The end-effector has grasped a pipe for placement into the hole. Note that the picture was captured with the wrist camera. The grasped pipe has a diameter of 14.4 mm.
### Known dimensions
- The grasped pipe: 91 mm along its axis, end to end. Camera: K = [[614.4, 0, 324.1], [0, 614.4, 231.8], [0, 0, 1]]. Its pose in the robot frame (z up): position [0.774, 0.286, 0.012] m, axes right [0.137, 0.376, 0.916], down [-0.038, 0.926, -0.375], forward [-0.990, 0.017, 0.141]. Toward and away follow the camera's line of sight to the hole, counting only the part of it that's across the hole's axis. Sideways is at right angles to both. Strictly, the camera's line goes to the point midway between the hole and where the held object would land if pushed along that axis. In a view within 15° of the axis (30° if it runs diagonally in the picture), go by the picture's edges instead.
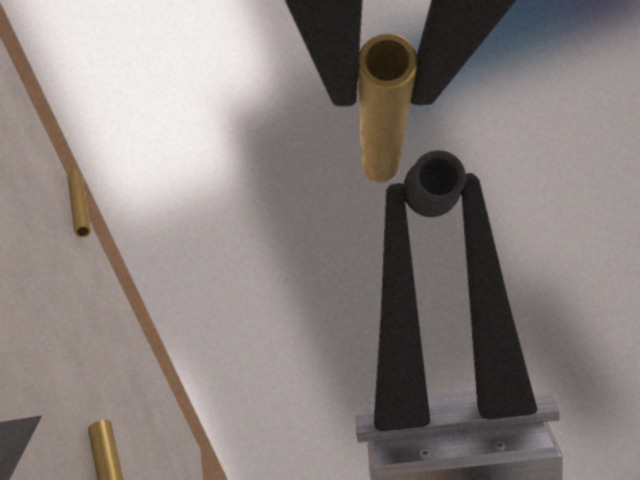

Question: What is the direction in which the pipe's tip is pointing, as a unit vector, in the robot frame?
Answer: [-0.97, 0.20, 0.14]

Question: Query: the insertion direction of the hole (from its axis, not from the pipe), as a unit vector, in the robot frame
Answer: [-0.98, 0.19, 0.10]

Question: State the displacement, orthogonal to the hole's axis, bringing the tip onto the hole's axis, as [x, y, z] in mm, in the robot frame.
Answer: [4.3, 12.5, 19.0]

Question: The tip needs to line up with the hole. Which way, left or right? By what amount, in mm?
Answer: right, 22.7 mm

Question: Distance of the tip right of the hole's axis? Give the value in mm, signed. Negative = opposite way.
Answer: -22.7

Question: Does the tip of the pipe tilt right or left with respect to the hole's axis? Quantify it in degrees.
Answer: right, 2.1 degrees

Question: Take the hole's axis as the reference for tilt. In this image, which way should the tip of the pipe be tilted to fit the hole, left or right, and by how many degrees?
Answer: Left, 2.1 degrees

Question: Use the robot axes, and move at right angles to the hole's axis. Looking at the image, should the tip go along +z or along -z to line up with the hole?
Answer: +z

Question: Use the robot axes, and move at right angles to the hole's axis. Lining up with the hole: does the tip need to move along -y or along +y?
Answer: +y

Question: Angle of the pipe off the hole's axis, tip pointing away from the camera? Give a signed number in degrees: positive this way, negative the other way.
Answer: 1.2

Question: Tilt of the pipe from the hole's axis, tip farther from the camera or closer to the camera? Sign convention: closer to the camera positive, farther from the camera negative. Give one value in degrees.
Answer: -1.2

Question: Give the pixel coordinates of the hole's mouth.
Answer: (439, 175)

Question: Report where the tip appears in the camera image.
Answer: (380, 164)

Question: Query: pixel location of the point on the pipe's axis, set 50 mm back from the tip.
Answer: (383, 119)

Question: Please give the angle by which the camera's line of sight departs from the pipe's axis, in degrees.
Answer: 16.0 degrees

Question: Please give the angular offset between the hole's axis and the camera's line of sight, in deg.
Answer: 17.6 degrees

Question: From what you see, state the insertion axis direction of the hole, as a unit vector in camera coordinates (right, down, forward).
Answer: [0.03, 0.17, 0.98]

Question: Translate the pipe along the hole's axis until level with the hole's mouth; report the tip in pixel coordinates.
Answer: (379, 165)

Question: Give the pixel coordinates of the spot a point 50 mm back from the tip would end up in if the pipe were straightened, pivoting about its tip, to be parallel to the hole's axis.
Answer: (390, 118)
